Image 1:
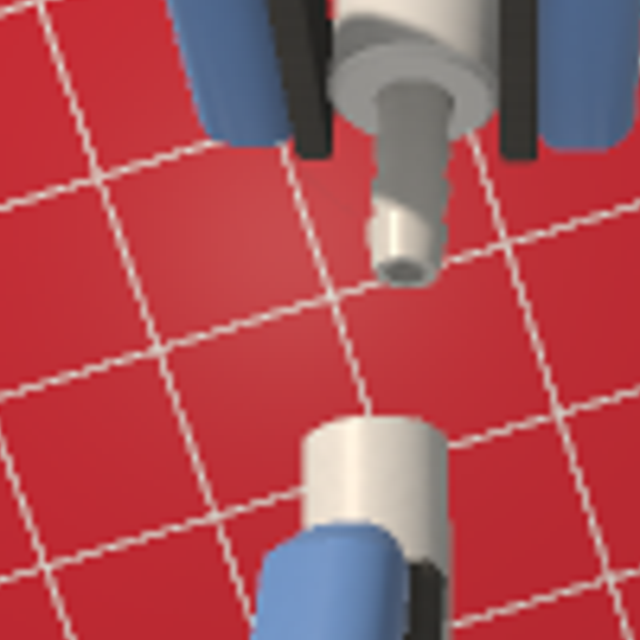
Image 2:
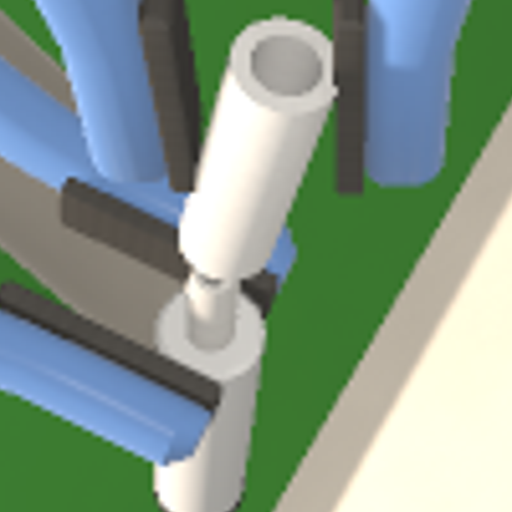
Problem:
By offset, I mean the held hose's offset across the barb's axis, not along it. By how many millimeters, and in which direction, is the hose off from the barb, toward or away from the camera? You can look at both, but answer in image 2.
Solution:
1.6 mm toward the camera

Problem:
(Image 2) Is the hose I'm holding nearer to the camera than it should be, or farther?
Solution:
It's nearer than it should be.

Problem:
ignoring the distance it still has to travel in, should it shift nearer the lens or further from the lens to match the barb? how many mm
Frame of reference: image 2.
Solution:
further from the lens, 1.6 mm

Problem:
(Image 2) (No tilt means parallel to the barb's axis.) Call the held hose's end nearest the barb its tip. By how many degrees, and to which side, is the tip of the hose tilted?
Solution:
7° to the left

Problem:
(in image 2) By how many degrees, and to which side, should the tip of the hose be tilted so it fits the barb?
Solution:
7° to the right

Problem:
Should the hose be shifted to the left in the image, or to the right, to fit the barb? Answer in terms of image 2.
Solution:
It should be shifted to the left.

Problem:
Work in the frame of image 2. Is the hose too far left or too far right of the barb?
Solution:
right

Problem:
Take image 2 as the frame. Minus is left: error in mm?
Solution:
0.7 mm
